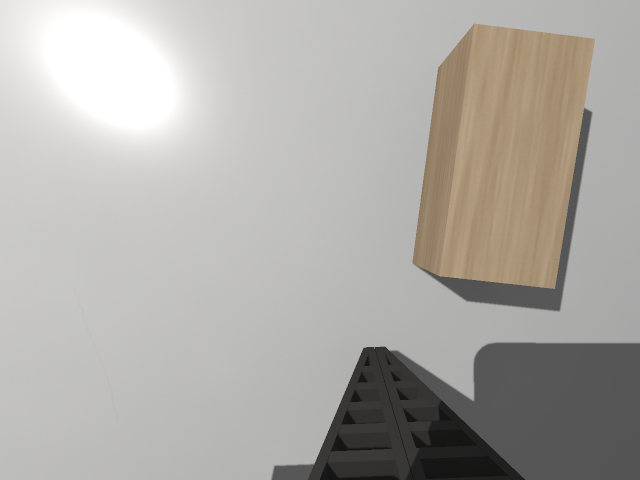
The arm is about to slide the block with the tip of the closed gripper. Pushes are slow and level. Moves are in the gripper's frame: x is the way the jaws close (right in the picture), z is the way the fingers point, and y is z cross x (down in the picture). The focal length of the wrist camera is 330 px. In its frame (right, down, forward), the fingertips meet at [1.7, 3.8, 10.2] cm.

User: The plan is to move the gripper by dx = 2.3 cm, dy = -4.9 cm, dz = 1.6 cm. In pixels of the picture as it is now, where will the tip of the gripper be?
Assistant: [446, 194]

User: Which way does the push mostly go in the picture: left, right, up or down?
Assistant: up

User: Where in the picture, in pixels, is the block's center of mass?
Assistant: [490, 167]

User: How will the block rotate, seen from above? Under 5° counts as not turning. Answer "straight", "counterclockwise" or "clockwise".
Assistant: clockwise

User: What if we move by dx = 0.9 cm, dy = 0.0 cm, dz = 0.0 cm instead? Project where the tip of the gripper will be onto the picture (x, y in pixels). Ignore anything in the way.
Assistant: [404, 362]
